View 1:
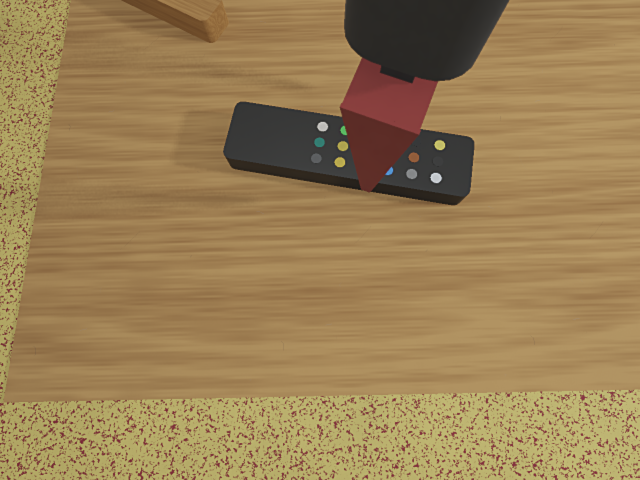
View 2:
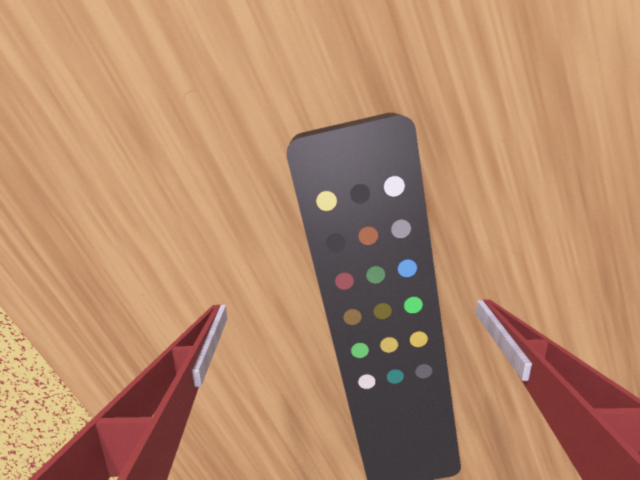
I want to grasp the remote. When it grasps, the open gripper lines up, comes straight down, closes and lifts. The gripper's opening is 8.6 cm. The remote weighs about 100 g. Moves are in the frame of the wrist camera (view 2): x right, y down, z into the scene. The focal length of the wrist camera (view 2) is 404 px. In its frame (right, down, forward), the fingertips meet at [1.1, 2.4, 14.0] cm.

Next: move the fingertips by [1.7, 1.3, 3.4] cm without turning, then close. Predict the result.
It's held firmly, and lifts cleanly.
